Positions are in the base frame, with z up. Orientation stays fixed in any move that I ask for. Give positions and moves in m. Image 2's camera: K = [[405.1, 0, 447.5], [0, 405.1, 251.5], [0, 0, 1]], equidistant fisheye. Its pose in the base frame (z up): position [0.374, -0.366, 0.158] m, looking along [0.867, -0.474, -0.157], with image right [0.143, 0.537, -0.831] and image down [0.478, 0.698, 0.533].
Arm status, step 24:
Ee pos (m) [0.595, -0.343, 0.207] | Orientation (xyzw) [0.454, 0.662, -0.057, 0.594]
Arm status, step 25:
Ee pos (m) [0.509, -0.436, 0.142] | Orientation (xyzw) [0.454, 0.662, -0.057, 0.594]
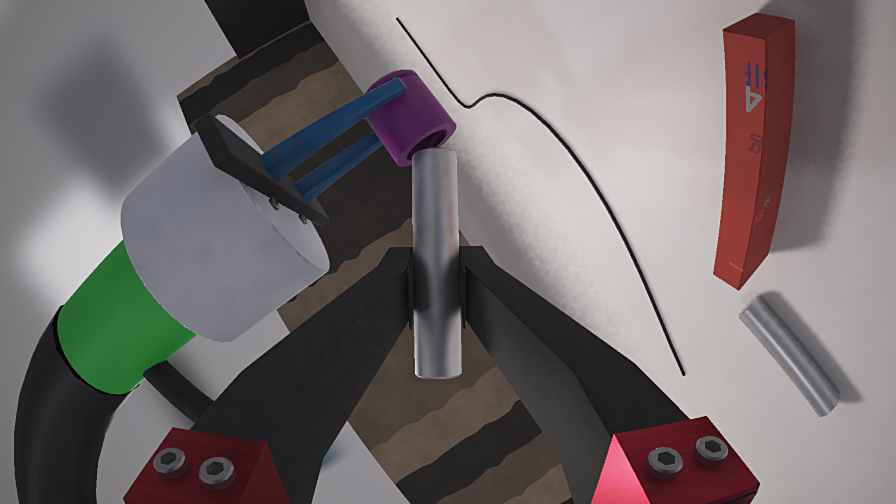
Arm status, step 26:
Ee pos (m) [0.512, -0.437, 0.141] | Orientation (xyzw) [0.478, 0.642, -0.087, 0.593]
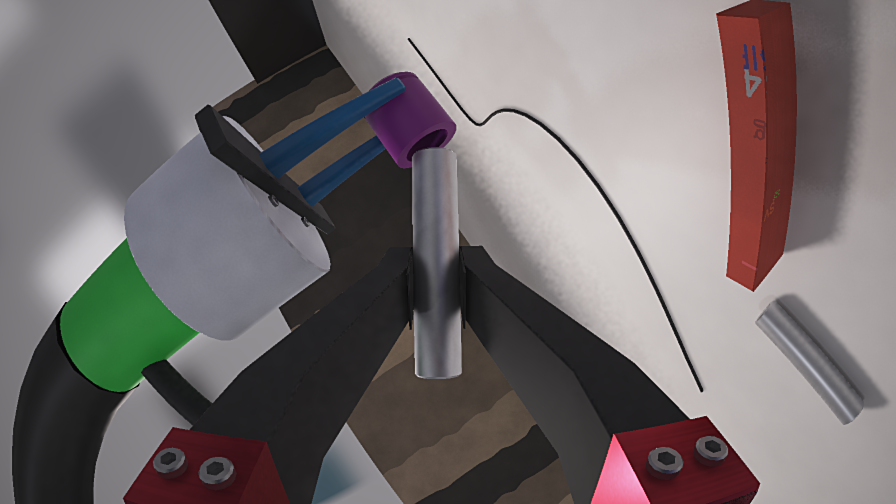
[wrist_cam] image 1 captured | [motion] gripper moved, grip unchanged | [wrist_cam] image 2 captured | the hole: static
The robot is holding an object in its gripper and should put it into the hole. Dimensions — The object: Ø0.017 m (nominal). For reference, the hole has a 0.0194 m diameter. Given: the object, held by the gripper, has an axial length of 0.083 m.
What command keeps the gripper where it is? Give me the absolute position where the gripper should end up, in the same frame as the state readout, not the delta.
[0.512, -0.437, 0.141]
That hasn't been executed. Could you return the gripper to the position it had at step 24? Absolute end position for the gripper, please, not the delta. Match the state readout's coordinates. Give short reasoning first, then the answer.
Now at [0.512, -0.437, 0.141]
Move by [0.083, 0.094, 0.066]
x: 0.512 + 0.083 = 0.595
y: -0.437 + 0.094 = -0.343
z: 0.141 + 0.066 = 0.207
Final answer: [0.595, -0.343, 0.207]
